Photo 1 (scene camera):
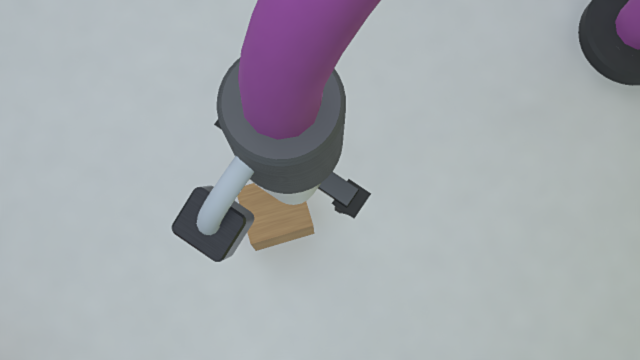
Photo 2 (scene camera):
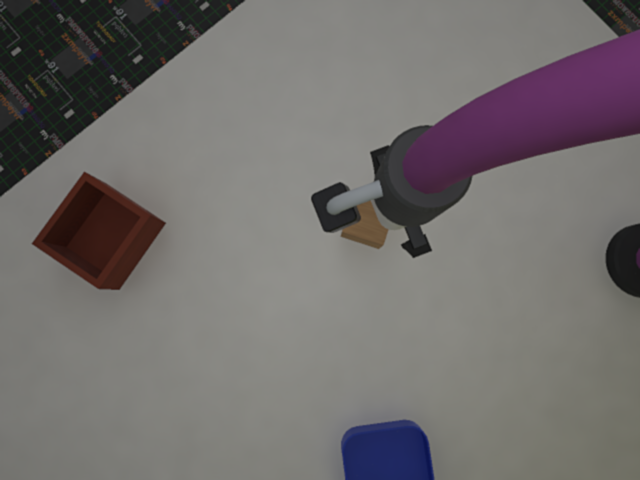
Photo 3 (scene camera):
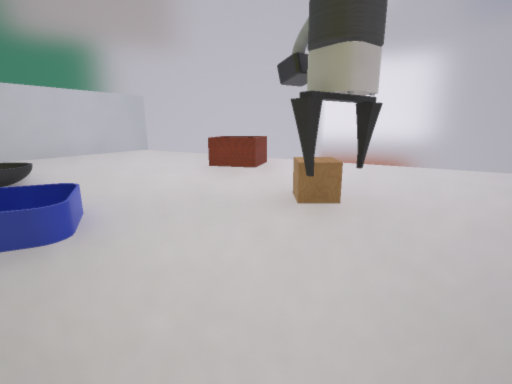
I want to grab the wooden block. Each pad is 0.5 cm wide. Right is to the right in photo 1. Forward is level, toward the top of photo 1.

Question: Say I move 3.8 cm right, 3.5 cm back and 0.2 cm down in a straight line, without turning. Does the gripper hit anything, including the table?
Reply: Yes
